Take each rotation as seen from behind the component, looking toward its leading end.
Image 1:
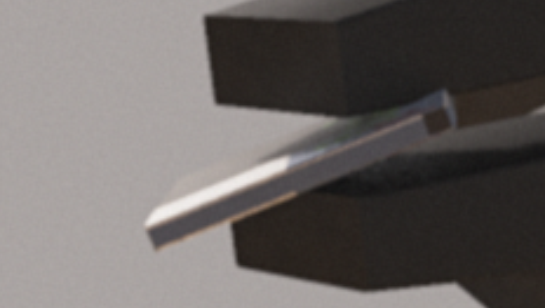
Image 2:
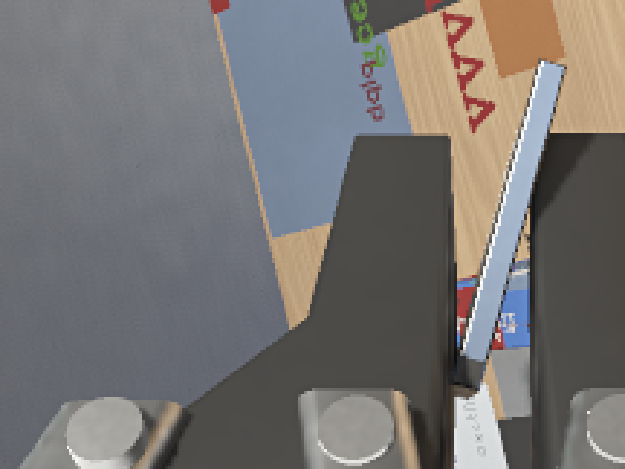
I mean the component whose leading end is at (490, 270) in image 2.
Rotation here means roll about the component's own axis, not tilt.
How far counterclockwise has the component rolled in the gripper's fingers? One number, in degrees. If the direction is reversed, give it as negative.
-15
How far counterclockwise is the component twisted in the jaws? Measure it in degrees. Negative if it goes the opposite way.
-15
